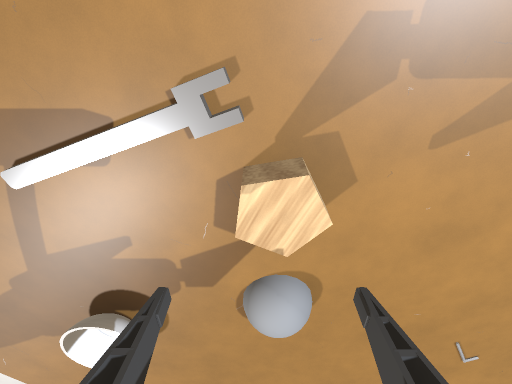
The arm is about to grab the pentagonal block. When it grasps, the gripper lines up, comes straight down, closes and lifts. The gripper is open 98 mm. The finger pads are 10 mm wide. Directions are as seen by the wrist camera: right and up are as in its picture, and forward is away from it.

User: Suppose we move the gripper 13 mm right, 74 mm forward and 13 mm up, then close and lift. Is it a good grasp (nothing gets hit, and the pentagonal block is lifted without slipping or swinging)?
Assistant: No

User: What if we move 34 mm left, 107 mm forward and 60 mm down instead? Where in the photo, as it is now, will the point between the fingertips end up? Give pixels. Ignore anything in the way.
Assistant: [224, 311]

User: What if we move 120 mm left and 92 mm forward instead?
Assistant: [124, 252]

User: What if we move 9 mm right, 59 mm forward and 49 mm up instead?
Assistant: [272, 198]

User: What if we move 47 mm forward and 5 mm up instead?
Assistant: [260, 260]
